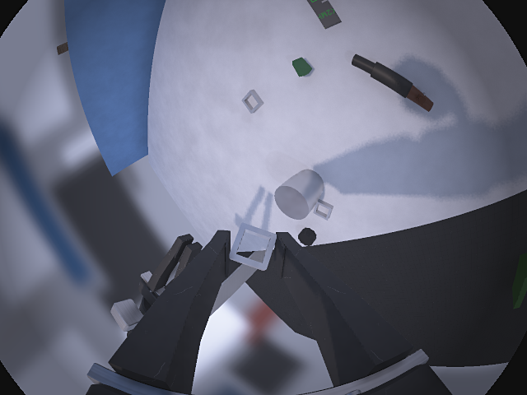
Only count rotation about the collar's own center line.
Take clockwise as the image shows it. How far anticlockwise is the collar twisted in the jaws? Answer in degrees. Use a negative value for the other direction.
-18.1
